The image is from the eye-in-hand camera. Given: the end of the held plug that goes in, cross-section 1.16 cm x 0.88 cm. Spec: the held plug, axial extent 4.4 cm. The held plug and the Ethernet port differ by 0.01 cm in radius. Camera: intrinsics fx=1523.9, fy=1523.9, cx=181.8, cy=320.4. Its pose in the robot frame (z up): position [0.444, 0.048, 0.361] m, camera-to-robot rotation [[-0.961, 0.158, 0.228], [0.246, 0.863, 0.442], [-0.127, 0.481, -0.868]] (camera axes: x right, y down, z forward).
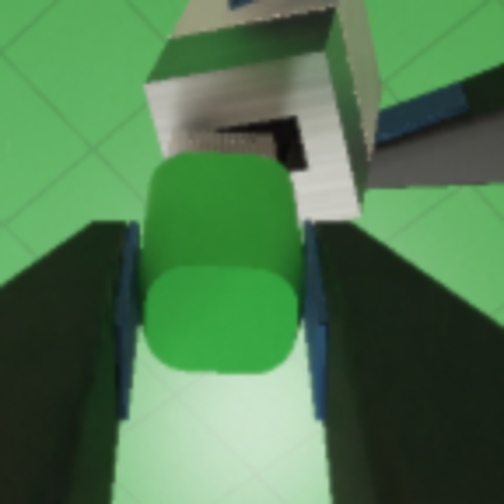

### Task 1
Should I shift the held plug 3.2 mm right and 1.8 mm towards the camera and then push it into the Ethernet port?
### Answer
Not yet. Tilt the held plug's rear end 7 degrees left and 7 degrees away from the camera, pivoting on its tip. Turn it 17 degrees counterclockwise, as seen from its rear end. Then make that move, and push it straight in.
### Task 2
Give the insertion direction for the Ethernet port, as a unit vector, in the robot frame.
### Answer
[-0.05, 0.00, -1.00]
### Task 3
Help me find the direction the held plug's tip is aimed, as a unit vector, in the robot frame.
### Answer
[0.12, 0.04, -0.99]
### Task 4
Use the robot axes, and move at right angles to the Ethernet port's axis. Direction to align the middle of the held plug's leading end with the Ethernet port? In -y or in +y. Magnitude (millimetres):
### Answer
0.2 mm +y
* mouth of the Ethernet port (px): (253, 151)
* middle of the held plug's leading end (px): (220, 159)
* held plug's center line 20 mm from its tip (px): (221, 222)
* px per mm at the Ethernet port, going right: 8.7
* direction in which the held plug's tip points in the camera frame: [0.02, -0.42, 0.91]
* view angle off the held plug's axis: 19 degrees
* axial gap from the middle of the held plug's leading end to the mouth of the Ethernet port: 1.3 mm
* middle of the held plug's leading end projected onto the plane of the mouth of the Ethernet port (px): (222, 154)
